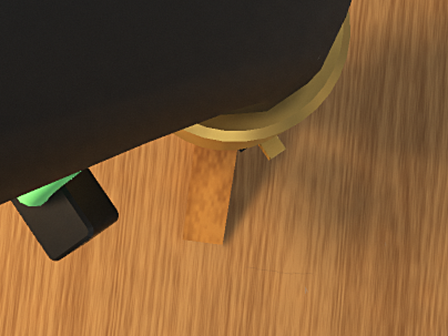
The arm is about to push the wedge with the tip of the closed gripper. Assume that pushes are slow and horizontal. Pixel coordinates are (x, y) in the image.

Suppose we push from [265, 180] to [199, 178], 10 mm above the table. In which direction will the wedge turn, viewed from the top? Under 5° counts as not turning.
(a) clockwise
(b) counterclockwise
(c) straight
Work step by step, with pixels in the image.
In the image, it goes mostly left.
The center of mass is at [213, 162].
The push's line passes below the center of mass.
Pushing left, below the center of mass, turns it clockwise.
Answer: a
